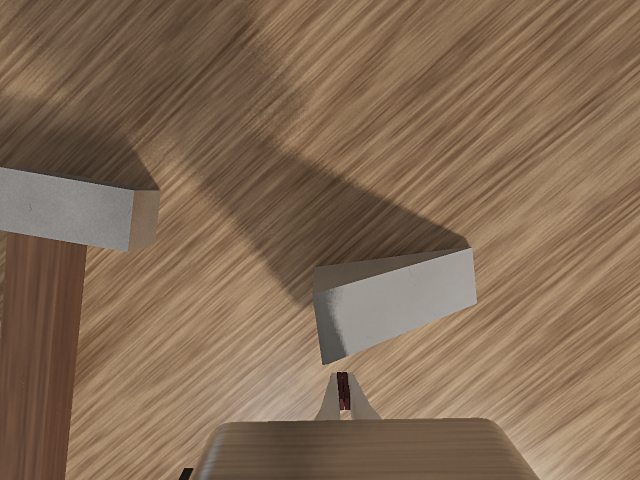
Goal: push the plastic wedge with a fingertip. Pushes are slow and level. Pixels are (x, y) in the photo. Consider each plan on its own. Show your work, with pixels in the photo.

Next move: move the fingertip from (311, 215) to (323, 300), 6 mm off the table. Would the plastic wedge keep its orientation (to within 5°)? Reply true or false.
Center of mass: (377, 296)
Looking along the push, its line passes 23 mm right of the center of mass.
Pushing on the right turns it counterclockwise.
Answer: false

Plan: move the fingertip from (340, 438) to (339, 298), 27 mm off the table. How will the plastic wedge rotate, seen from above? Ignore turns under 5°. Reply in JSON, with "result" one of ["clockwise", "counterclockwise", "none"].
Center of mass: (377, 296)
Looking along the push, its line passes 17 mm left of the center of mass.
Pushing on the left turns it clockwise.
Answer: {"result": "clockwise"}

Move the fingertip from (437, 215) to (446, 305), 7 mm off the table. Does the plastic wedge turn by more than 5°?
Center of mass: (377, 296)
Looking along the push, its line passes 31 mm left of the center of mass.
Pushing on the left turns it clockwise.
Answer: Yes.
